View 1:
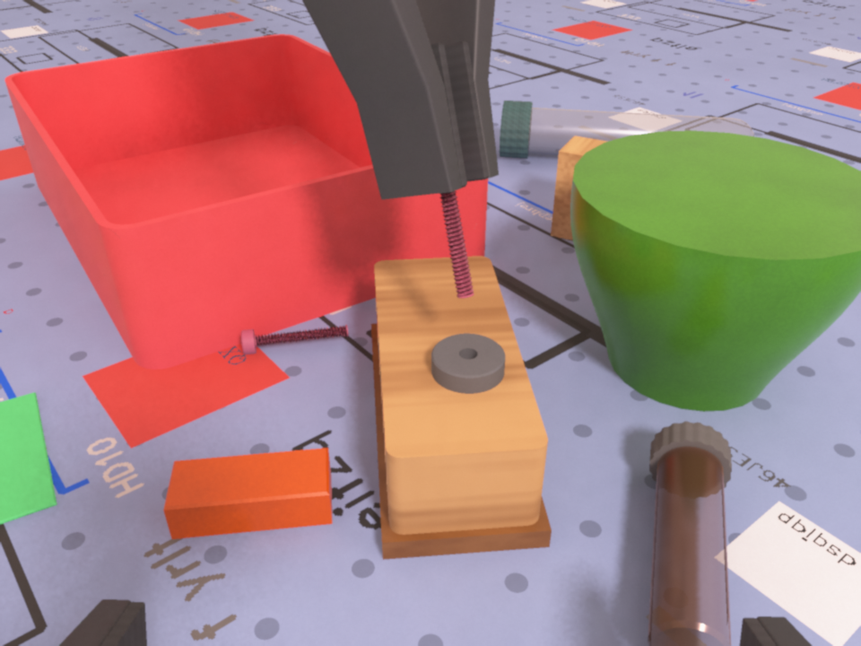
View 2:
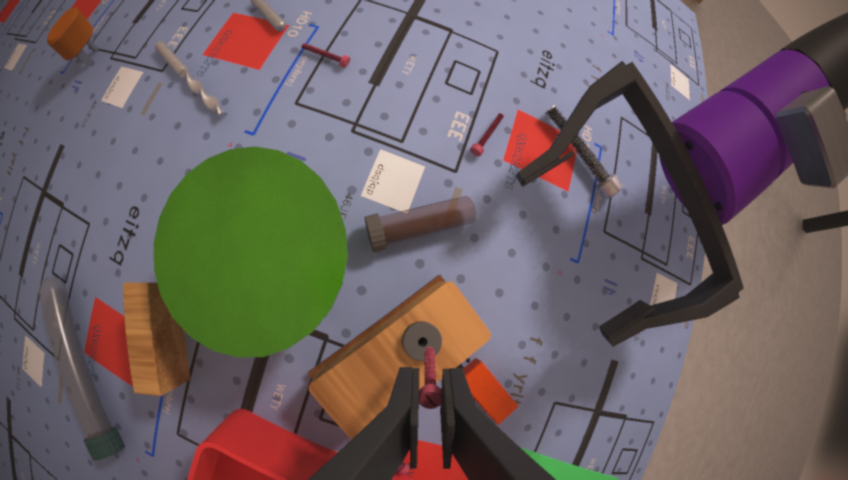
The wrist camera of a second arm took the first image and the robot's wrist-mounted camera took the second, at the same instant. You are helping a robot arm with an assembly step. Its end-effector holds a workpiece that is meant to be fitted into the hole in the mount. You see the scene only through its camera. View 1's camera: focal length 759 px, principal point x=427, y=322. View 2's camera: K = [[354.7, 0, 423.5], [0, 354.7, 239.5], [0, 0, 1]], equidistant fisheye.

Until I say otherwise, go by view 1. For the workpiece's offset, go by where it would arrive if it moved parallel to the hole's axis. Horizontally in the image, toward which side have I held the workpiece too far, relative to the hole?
The left.
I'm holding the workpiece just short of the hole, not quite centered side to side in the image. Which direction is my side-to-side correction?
Rightward.
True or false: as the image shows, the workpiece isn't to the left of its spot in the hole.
False
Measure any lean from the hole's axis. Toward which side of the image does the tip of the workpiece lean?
Right
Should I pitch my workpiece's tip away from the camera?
Yes.
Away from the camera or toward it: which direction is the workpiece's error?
Away from the camera.
